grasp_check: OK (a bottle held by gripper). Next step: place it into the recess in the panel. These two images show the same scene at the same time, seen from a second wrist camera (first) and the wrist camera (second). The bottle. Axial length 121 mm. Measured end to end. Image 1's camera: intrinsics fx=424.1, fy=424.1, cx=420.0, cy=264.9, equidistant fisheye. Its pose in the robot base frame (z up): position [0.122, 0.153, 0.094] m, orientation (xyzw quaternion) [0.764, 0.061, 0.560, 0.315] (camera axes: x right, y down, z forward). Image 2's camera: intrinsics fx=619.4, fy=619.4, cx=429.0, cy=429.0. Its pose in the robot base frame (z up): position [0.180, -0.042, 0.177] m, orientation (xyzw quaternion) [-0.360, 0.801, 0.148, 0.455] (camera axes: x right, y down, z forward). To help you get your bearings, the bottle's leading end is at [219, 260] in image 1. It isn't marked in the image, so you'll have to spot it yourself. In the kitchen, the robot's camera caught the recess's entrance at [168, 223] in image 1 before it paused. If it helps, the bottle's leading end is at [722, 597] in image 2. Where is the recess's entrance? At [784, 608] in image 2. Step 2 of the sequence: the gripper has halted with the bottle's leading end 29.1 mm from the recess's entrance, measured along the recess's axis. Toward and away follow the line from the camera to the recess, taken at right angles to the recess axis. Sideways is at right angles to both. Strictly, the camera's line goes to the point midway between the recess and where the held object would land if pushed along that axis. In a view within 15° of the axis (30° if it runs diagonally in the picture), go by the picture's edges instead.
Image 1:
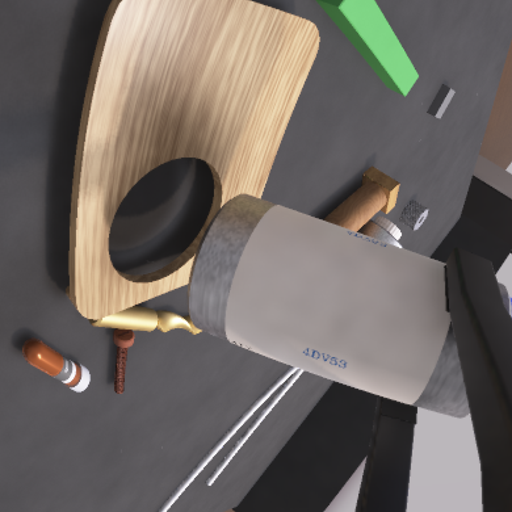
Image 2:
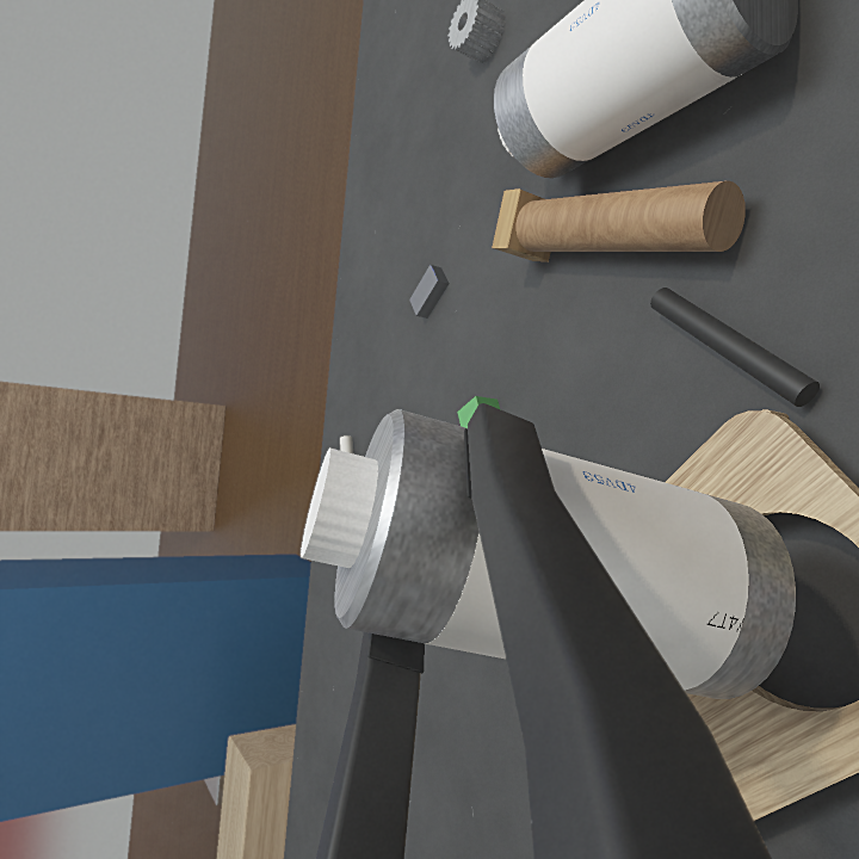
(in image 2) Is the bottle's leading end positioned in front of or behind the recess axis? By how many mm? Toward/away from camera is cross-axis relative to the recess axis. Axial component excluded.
Behind, 1.4 mm
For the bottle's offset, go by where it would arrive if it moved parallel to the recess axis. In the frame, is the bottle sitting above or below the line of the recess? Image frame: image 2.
Above
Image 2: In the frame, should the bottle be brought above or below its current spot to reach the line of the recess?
Below
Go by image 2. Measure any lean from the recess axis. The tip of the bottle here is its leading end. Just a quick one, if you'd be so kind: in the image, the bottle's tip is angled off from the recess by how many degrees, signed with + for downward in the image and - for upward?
+16°
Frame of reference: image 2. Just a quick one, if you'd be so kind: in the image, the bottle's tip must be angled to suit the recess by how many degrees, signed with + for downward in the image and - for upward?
-16°
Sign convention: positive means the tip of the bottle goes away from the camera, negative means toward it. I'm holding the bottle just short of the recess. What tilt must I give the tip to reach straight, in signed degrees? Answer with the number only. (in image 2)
15
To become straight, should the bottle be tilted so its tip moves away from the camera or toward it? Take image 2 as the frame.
It should be tilted so its tip moves away from the camera.
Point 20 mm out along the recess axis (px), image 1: [196, 249]
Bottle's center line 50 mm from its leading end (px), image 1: [338, 304]
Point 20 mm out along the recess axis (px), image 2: [748, 612]
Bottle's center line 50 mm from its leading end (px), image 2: [569, 561]
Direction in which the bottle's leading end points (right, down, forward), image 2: [0.94, 0.26, 0.22]
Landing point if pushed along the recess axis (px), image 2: [775, 592]
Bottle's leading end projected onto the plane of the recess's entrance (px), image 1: [177, 222]
